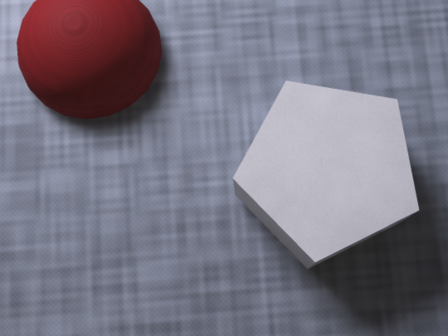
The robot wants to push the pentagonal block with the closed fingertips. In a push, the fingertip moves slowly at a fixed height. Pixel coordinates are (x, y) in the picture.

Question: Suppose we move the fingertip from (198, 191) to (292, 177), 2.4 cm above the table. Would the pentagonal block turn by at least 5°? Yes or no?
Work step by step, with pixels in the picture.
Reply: In the picture, it goes mostly right.
The center of mass is at (325, 174).
The push's line passes through the center of mass.
Pushing right, through the center of mass, slides it with almost no turn.
Answer: No
